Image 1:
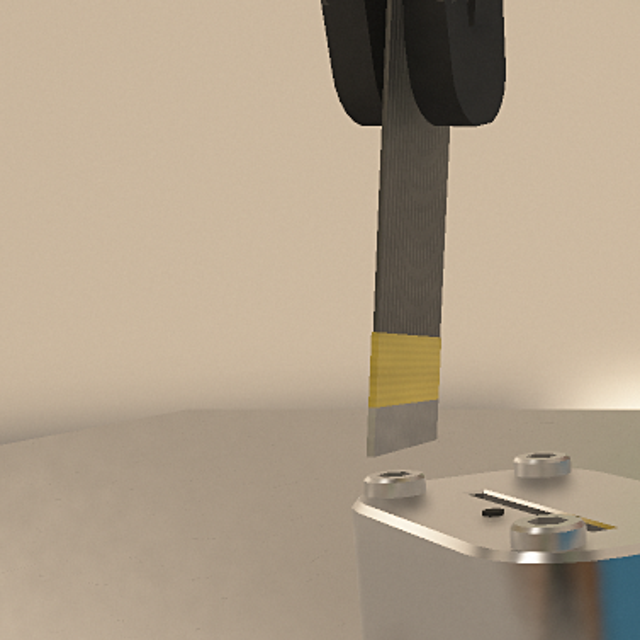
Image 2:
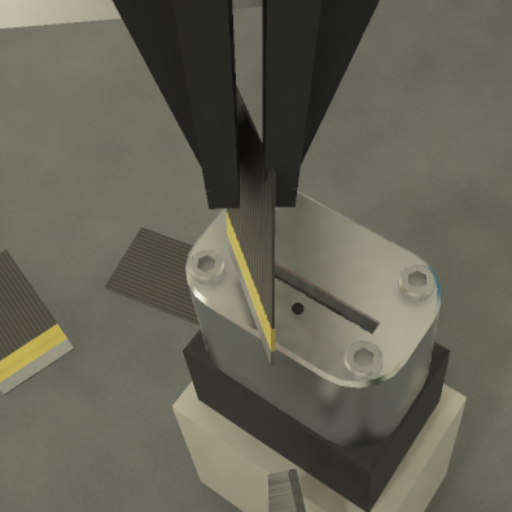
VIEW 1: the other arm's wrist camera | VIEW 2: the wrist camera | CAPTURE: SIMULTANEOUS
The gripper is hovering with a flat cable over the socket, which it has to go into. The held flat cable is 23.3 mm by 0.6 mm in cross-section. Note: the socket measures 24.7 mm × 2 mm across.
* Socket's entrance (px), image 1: (533, 508)
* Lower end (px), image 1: (404, 447)
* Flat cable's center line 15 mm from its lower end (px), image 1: (412, 278)
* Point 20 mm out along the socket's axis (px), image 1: (522, 287)
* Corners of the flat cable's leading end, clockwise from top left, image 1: (367, 456), (429, 439), (435, 440), (375, 457)
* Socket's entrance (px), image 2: (311, 290)
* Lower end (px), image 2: (250, 304)
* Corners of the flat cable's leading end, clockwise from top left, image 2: (228, 250), (232, 249), (274, 362), (270, 363)
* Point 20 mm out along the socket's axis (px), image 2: (307, 225)
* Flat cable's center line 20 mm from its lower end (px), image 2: (248, 224)
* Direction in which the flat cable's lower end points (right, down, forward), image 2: [0.01, 0.66, 0.75]
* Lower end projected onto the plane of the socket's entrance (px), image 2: (253, 322)
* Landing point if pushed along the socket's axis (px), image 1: (409, 516)
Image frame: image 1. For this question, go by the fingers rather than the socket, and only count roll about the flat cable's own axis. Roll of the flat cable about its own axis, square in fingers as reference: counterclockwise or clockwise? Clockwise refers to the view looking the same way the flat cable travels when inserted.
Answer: Counterclockwise
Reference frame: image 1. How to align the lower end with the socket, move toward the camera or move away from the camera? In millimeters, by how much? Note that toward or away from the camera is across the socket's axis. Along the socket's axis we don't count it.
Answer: 0.0 mm
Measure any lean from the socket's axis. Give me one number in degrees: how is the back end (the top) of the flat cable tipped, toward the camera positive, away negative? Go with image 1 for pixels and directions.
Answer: -3°
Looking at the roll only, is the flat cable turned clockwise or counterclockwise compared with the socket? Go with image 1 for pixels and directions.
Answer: Clockwise
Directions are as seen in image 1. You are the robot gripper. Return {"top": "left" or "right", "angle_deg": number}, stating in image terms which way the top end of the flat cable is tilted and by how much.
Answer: {"top": "right", "angle_deg": 6}
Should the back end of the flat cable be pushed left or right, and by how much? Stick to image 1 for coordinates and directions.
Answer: Left, 6°
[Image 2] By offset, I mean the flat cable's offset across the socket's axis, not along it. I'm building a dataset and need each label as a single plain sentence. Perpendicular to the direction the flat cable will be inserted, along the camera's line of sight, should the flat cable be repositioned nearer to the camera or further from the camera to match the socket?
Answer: It should be repositioned further from the camera.
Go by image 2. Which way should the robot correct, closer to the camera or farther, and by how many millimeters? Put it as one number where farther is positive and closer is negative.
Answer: +4.6 mm
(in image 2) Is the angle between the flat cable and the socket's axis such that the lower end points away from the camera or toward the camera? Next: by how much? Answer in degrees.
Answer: 6 degrees toward
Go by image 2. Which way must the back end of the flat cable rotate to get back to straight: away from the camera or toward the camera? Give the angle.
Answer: Toward the camera, 6°
